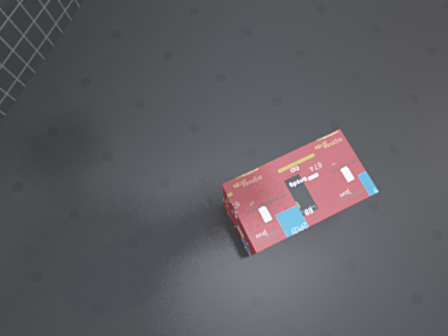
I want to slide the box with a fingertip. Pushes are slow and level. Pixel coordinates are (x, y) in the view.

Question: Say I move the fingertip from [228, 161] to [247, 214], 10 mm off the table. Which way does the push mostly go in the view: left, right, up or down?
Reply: down

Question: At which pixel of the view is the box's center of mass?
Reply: [289, 199]

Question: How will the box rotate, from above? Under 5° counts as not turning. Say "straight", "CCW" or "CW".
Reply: CCW
